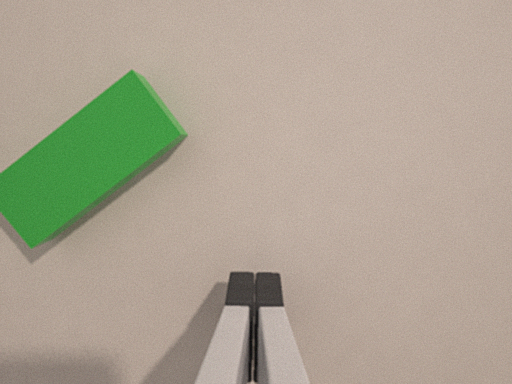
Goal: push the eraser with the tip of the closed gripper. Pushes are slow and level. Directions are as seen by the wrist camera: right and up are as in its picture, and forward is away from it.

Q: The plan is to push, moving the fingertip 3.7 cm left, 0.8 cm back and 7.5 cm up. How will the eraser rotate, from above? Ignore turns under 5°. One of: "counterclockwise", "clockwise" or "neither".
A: counterclockwise
